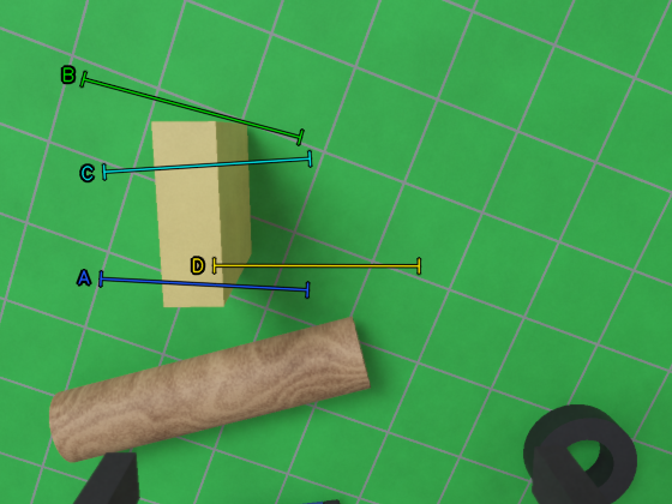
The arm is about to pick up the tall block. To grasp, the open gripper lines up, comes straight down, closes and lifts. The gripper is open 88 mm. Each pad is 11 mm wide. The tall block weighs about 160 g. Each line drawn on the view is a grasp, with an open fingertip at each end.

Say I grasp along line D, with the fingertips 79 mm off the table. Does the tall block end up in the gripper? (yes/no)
no
